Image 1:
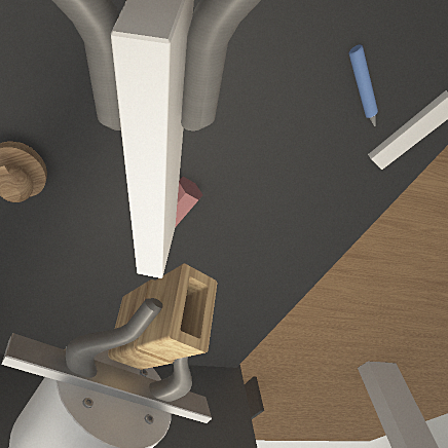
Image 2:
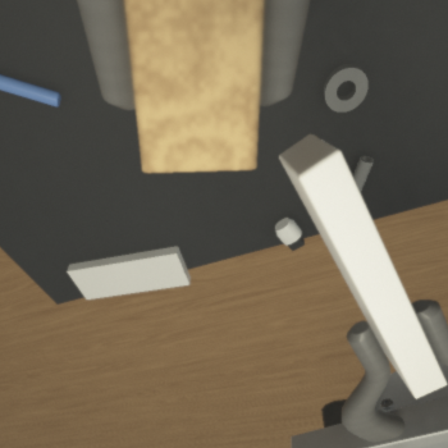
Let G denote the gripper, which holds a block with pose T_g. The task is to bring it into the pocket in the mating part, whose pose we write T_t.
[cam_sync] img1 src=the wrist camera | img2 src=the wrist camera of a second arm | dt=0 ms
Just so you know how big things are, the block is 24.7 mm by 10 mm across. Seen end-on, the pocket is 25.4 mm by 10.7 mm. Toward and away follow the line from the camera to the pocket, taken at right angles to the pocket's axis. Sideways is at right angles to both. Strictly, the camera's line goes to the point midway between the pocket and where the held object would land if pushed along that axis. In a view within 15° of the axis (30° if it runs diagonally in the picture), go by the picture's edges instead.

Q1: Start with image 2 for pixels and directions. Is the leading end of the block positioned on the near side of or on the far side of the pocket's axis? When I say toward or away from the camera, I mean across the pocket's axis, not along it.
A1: far side
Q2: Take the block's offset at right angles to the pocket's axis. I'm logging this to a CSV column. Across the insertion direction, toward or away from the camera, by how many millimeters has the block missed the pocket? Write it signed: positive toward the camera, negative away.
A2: -17
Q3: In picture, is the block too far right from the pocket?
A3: Yes
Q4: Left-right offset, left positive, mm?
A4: -24 mm
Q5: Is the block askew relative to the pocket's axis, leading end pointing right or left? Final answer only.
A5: left
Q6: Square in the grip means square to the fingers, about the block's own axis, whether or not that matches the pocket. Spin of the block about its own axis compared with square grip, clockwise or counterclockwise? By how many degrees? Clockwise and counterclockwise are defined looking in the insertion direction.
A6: clockwise, 13 degrees
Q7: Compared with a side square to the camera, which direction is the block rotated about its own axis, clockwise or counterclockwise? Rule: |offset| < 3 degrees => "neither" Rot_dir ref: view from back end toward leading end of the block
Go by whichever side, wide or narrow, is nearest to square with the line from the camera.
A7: clockwise
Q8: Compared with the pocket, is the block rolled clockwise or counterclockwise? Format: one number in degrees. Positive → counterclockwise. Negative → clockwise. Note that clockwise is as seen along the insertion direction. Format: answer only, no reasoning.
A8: -2
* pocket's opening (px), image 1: (195,307)
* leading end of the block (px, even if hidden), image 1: (156,249)
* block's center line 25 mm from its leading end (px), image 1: (156,207)
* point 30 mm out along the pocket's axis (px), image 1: (248,285)
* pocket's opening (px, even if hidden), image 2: (198,149)
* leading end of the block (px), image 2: (305,152)
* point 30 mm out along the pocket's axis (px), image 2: (202,279)
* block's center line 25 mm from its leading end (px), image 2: (347,235)
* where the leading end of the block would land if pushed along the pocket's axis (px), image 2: (307,134)
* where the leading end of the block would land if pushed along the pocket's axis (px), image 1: (151,253)
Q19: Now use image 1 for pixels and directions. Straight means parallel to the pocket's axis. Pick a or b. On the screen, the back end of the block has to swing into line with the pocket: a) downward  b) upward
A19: a
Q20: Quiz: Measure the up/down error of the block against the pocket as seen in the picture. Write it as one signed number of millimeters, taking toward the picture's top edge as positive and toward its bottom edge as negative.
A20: +28 mm
